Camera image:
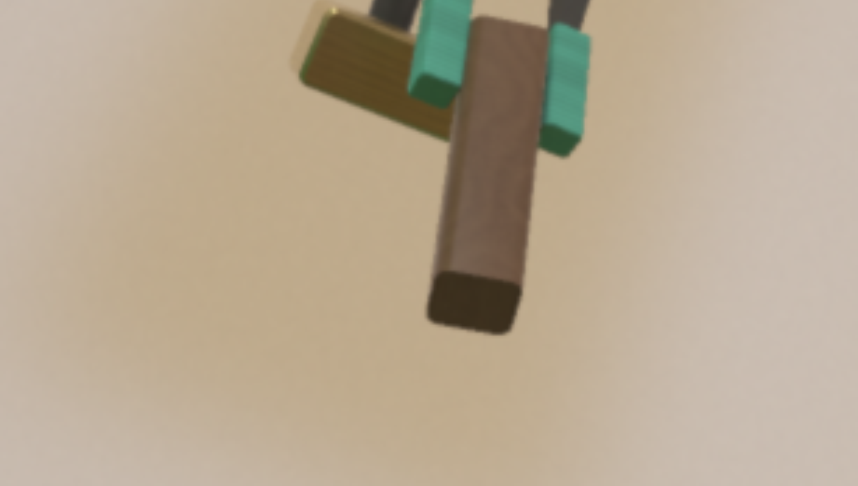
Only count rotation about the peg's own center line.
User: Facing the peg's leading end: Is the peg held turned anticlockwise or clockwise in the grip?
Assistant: Anticlockwise

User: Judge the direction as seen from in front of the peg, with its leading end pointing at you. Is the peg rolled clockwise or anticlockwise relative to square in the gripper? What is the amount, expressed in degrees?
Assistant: 16° anticlockwise

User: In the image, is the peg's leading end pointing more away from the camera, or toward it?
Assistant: Toward
